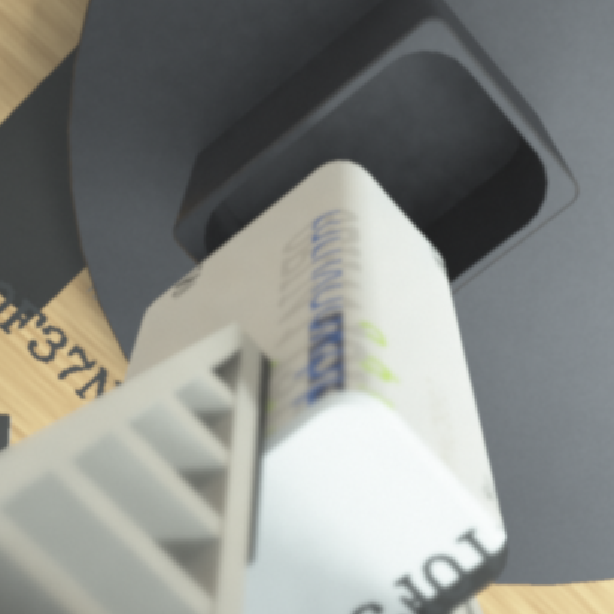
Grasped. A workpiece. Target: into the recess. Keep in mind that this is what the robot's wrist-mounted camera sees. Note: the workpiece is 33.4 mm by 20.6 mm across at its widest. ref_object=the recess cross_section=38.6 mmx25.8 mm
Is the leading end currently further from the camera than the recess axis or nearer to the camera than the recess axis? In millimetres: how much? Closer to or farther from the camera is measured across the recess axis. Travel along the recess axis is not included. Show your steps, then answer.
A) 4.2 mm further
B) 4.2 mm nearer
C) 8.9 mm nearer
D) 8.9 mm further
Leading end at (292, 297), recess at (374, 213)
Gap along the axis ≈ 4.4 mm
Pushed straight in, it lands at (293, 283)
Its miss has a component of 69.0 px further from the camera
Scale that way ≈ 7.79 px/mm
Offset = 69.0 / 7.79 = 8.9 mm
So: D

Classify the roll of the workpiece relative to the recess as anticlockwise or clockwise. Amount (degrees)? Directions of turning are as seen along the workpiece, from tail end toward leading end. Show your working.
Across its leading end, its midline runs from (192, 376) to (397, 214)
Matched to the recess, that would run from (192, 376) to (397, 214)
So it's rolled about 0°
So: 0 deg

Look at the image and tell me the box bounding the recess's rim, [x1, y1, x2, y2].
[181, 27, 570, 382]

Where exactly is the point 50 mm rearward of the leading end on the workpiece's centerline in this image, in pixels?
(278, 531)

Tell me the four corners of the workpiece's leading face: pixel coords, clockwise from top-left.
(138, 320), (344, 154), (449, 274), (244, 430)

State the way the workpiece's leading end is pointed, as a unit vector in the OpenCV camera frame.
[0.01, -0.33, 0.94]

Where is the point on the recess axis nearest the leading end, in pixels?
(375, 225)

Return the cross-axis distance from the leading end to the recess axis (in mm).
13.3 mm
